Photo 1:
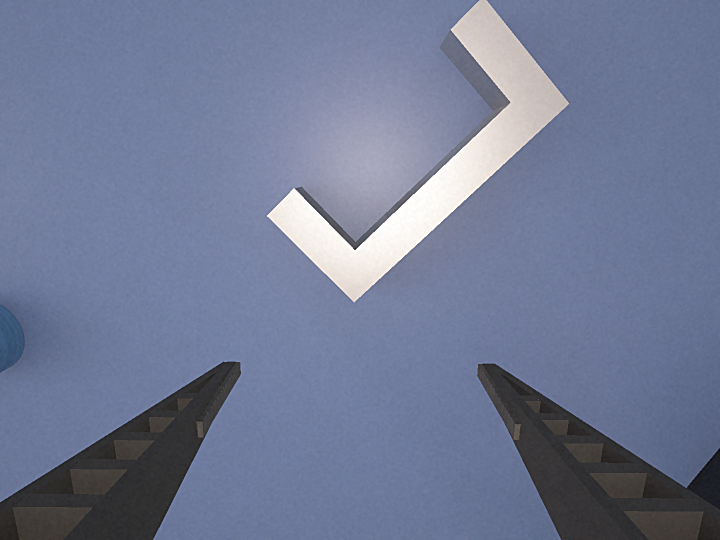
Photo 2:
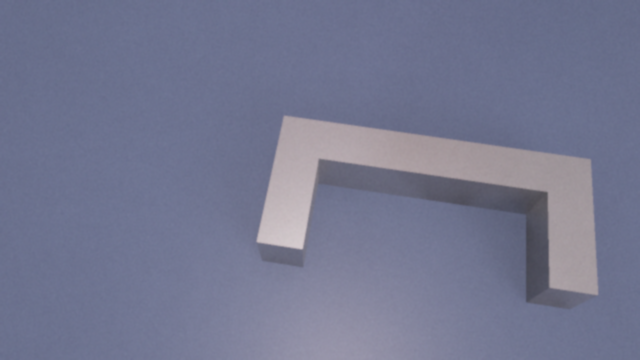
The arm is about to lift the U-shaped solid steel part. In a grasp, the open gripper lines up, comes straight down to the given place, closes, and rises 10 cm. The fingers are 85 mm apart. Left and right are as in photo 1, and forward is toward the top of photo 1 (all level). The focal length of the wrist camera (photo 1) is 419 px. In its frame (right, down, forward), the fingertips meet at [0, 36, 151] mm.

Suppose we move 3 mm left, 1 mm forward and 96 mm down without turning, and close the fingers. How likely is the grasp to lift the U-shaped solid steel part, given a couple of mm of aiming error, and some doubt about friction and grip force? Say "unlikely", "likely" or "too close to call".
unlikely

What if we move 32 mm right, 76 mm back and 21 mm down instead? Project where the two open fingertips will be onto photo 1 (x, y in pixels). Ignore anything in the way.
[335, 502] and [524, 503]

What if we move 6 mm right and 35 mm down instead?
[276, 331] and [468, 333]

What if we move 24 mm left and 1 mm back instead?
[175, 371] and [411, 372]

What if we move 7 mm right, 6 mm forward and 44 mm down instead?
[282, 311] and [468, 313]

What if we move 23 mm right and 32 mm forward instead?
[303, 282] and [551, 284]

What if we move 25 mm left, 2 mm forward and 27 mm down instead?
[198, 334] and [400, 335]

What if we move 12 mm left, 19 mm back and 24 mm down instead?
[231, 383] and [430, 385]

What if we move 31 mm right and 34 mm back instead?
[327, 451] and [552, 453]
